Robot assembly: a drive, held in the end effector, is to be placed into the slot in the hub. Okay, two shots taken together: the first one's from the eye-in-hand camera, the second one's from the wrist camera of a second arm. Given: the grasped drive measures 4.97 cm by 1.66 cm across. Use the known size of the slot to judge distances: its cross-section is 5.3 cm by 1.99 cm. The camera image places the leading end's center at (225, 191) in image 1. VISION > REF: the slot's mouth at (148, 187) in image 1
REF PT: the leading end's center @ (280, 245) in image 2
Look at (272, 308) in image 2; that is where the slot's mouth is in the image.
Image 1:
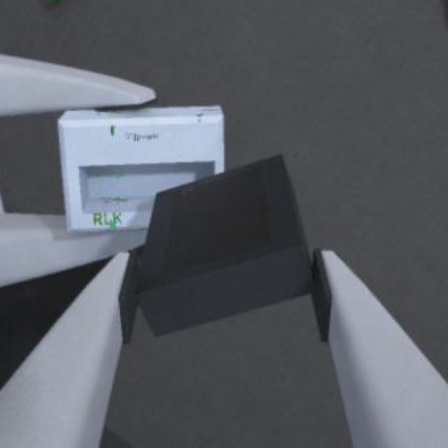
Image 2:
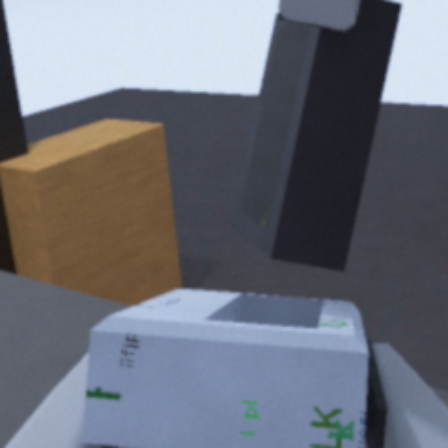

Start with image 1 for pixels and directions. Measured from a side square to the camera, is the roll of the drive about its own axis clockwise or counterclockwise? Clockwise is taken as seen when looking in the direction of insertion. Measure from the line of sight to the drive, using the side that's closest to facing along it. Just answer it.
Counterclockwise
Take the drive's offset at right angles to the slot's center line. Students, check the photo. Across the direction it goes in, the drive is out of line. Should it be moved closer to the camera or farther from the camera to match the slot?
Farther
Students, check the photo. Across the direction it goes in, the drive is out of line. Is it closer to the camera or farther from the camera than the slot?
Closer
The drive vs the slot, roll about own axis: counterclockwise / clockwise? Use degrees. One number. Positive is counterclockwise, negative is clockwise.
19
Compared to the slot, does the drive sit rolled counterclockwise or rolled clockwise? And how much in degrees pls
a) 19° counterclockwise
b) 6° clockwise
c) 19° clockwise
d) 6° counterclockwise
a
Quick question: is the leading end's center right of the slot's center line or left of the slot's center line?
Right
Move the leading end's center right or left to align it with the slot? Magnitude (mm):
Left, 29 mm
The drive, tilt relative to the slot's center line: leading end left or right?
Right
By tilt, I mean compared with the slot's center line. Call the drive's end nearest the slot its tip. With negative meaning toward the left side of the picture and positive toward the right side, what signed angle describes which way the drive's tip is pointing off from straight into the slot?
+5°
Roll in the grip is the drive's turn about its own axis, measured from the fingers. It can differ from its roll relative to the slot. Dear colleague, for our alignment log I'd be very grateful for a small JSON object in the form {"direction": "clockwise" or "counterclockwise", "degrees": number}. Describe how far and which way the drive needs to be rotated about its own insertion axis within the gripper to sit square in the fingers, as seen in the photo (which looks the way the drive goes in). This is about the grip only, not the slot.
{"direction": "clockwise", "degrees": 19}
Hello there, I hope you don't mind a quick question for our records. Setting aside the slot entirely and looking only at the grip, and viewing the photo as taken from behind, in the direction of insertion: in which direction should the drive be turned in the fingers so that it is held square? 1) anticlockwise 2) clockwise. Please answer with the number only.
2
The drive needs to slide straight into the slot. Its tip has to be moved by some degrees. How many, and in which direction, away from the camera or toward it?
9 degrees, away from the camera.
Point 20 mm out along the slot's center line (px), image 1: (145, 206)
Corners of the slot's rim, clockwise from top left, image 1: (78, 166), (215, 160), (216, 208), (82, 214)
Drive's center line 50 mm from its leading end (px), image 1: (225, 274)
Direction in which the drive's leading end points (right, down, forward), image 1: [-0.02, -0.39, 0.92]
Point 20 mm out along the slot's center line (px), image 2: (278, 211)
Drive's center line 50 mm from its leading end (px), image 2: (324, 43)
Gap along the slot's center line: 12 mm
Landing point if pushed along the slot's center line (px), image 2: (277, 295)
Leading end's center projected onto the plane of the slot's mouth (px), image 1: (223, 181)
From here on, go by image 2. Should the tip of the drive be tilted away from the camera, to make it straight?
No
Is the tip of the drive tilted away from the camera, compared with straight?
Yes
